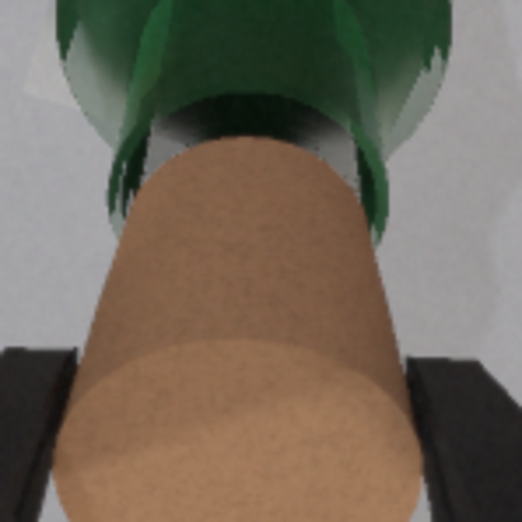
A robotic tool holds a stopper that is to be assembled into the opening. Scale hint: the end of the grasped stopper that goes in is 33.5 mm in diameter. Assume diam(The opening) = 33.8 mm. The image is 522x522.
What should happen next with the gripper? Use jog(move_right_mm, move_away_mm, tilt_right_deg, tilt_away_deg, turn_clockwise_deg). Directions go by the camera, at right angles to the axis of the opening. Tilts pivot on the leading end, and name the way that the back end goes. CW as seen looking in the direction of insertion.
jog(0.0, 0.0, 0, 0, 0)
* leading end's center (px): (247, 242)
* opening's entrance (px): (248, 206)
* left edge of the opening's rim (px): (120, 202)
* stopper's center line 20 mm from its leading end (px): (243, 345)
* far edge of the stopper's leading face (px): (244, 336)
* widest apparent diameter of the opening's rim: 255 px
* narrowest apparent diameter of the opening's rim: 213 px
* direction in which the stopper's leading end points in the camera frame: [0.00, -0.56, 0.83]
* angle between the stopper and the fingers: 13.6°
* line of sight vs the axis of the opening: 33.1°
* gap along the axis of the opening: 8.3 mm
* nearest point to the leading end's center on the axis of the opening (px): (247, 242)
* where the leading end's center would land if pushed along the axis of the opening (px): (248, 206)
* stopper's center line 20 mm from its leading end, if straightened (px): (243, 345)
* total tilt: 0.1°
